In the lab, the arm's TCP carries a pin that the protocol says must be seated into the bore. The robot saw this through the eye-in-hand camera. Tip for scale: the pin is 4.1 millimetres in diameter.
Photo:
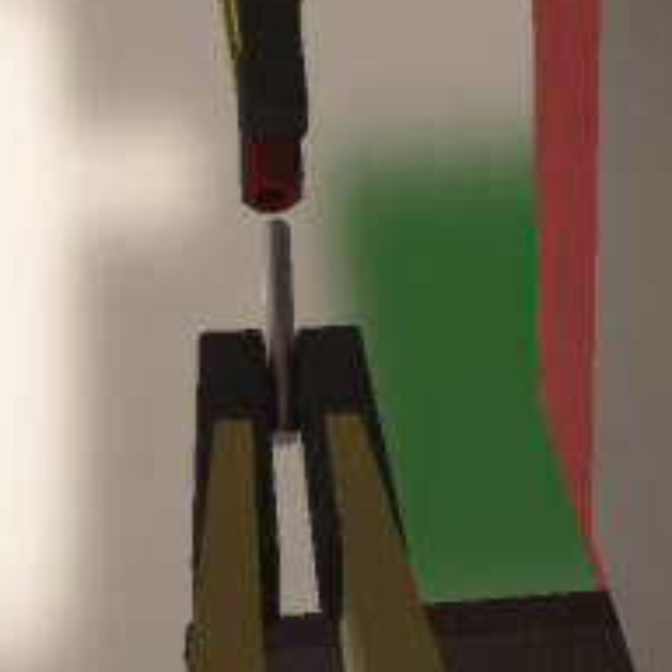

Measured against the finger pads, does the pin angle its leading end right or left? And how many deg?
Right, 1°

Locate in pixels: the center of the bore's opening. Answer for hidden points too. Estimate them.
(272, 198)

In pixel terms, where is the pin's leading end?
(276, 221)

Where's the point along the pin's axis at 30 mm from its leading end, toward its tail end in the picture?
(282, 405)

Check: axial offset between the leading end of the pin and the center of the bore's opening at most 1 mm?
No

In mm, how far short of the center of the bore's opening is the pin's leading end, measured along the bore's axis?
5.8 mm

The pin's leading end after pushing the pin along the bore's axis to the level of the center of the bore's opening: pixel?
(274, 191)
